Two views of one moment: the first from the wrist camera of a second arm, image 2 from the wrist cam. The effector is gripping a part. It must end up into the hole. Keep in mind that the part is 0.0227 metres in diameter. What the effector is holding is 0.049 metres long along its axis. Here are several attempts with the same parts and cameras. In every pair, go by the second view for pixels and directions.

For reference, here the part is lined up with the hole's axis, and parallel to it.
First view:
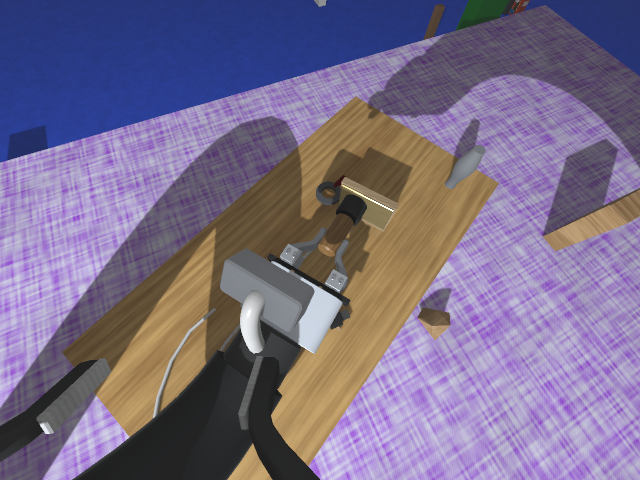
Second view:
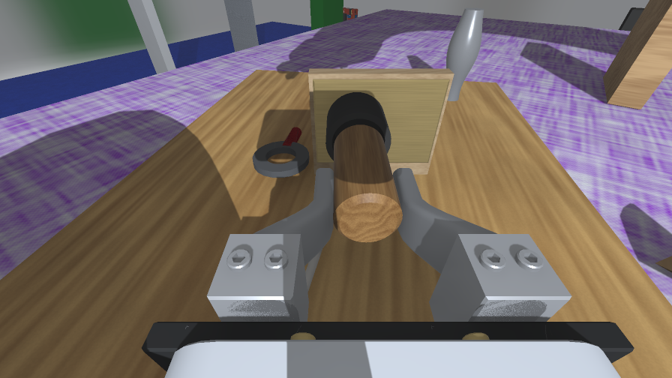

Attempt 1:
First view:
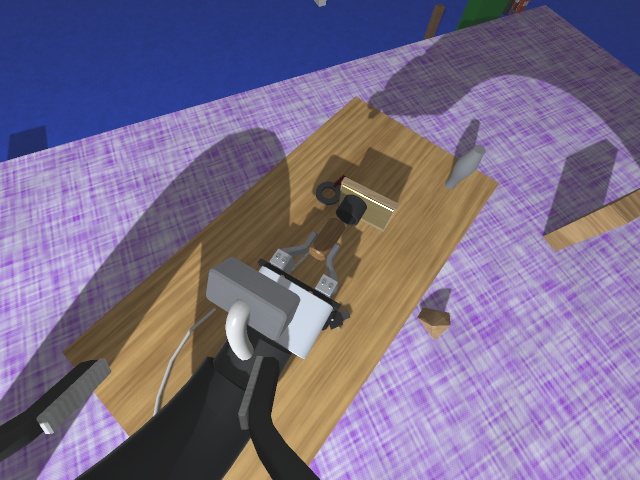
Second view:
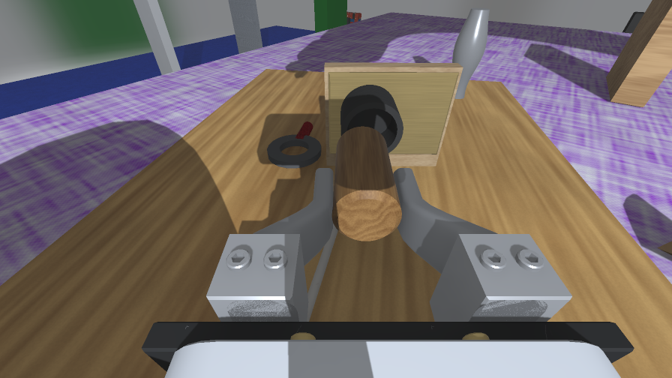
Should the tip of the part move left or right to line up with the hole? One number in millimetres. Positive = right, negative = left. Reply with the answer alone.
+6.0

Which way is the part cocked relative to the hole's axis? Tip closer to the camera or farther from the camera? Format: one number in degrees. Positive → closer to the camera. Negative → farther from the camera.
-2

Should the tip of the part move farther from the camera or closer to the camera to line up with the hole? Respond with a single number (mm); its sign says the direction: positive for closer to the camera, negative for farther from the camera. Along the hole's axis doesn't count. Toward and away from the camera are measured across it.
+0.7

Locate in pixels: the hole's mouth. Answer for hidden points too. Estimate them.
(371, 132)

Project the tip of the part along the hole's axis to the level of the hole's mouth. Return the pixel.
(359, 136)

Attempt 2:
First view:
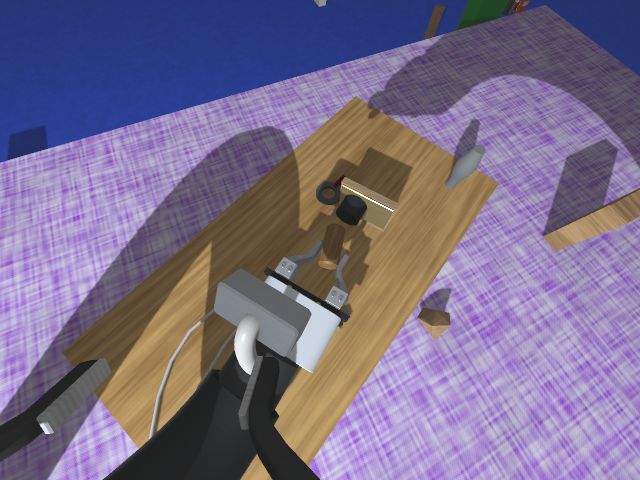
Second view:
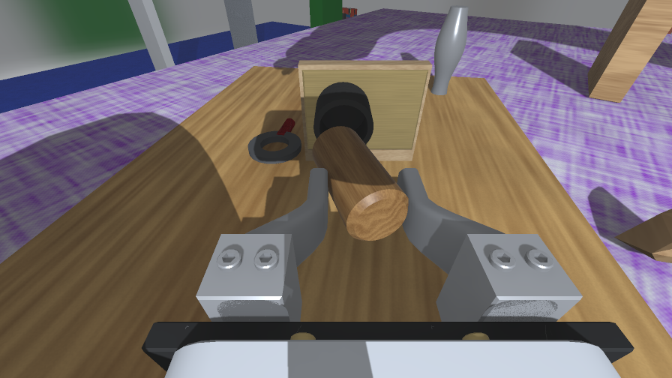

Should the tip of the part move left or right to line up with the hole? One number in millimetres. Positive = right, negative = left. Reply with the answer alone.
+4.1

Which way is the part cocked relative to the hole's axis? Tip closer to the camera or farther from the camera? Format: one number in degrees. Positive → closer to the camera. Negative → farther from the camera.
0

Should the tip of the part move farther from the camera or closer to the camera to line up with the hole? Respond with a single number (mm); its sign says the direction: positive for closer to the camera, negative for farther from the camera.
0.0

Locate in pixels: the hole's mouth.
(343, 128)

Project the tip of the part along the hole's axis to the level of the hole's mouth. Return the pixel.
(335, 128)

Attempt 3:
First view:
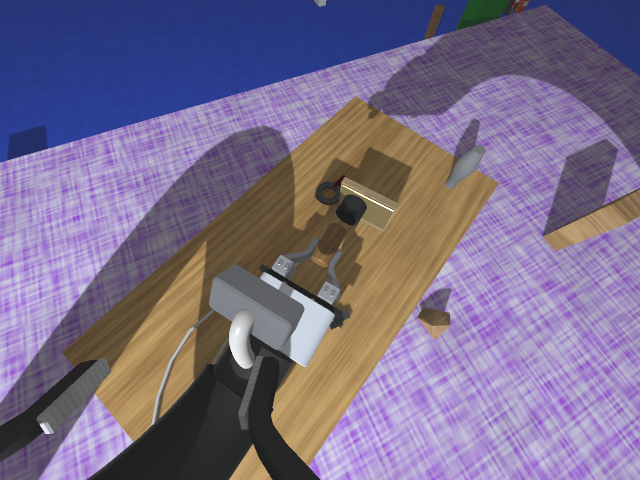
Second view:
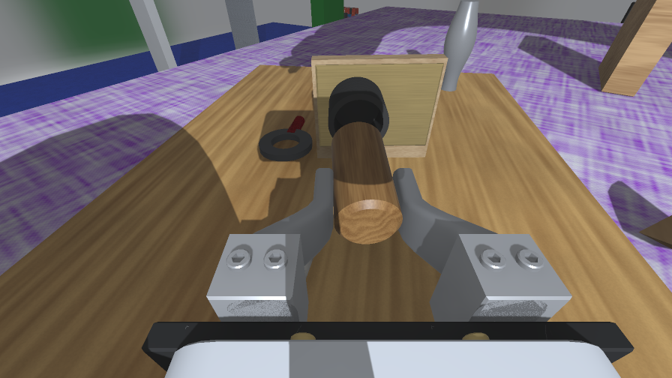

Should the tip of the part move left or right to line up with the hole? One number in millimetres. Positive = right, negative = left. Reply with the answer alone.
+1.9

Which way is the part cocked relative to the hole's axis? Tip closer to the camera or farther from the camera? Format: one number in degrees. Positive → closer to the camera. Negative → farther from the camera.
+5

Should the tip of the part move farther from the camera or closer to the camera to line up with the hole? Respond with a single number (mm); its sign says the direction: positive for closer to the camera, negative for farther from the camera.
+0.4

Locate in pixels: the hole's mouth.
(358, 123)

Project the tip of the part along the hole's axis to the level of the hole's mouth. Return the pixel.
(354, 125)

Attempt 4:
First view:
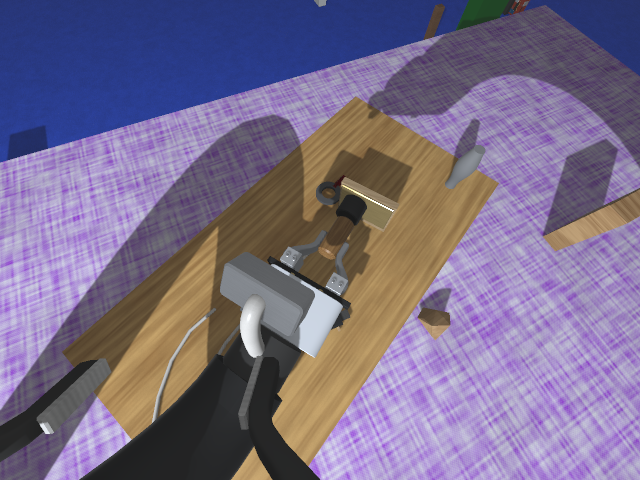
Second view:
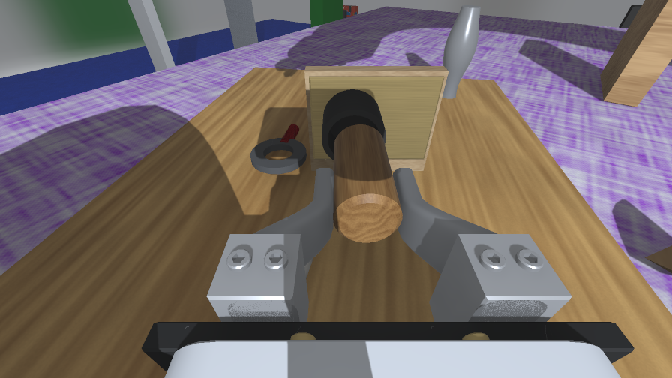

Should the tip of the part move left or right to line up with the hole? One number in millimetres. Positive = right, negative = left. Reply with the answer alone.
-1.9

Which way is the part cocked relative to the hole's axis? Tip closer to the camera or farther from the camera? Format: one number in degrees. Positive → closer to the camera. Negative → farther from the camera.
0

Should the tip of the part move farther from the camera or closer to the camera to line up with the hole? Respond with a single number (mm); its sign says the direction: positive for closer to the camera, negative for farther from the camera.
+0.3

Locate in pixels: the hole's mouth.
(353, 139)

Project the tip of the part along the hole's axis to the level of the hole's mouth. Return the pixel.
(358, 139)

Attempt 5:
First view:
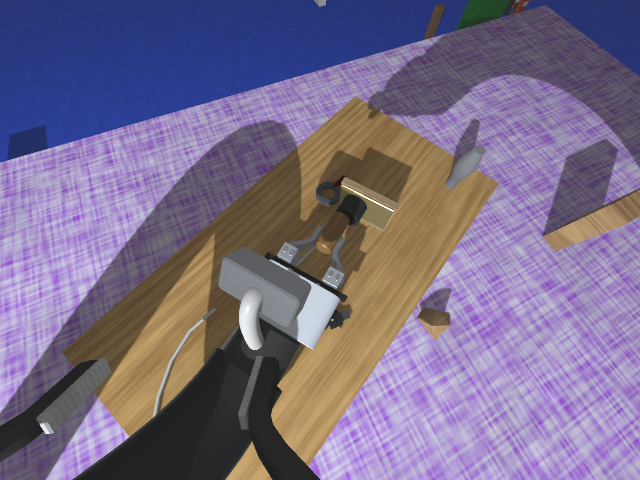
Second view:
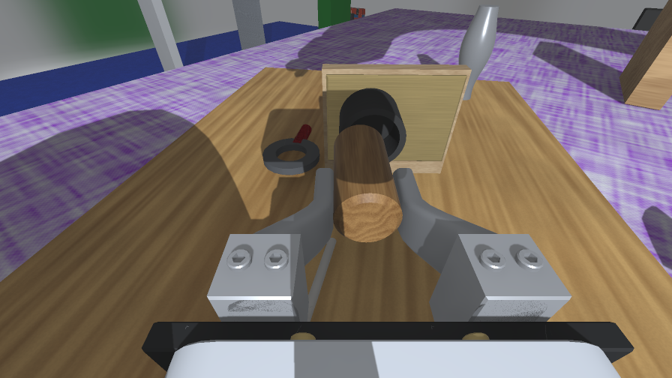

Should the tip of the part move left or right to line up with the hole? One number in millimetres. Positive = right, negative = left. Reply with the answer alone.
+6.4

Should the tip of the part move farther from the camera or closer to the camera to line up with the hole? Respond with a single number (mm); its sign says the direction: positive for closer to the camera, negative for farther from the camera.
+1.5

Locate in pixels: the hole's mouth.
(372, 140)

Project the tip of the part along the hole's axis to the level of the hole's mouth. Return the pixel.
(358, 145)
